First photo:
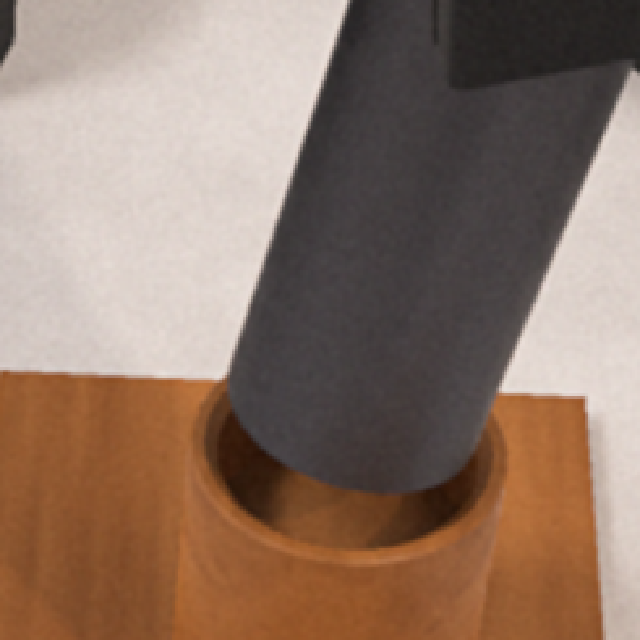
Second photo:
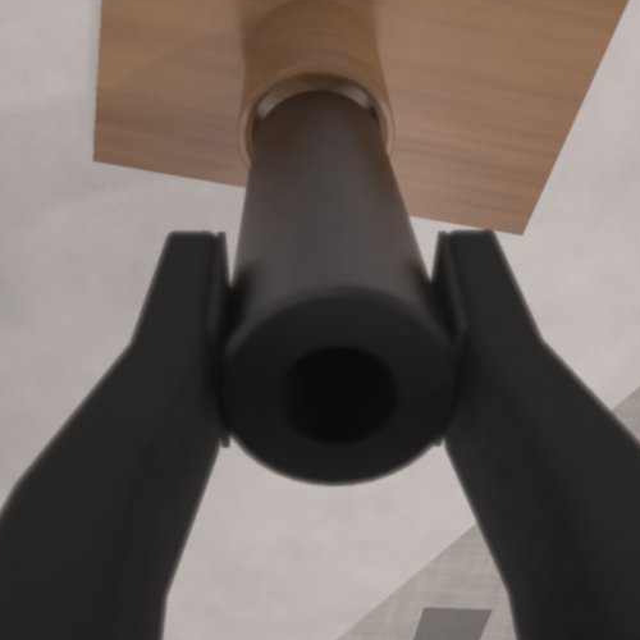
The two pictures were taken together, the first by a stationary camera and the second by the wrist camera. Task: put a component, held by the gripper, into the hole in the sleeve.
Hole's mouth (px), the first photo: (348, 446)
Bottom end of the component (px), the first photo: (353, 402)
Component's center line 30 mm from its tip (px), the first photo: (440, 165)
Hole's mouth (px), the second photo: (316, 139)
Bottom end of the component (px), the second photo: (318, 155)
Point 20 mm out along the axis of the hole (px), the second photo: (318, 190)
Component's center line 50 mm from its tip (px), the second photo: (327, 270)
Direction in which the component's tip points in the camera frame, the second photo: [-0.01, -0.44, 0.90]
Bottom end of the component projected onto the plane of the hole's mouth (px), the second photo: (317, 139)
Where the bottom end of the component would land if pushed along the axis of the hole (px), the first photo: (347, 448)

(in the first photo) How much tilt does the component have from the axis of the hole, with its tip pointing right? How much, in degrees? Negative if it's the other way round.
-10

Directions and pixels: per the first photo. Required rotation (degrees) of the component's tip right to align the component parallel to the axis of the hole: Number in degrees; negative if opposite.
10

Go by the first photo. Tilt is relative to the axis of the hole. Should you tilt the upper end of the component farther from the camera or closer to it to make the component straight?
closer

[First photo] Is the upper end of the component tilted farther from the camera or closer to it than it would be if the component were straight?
farther

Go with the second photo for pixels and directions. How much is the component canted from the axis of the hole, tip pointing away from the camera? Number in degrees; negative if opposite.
10
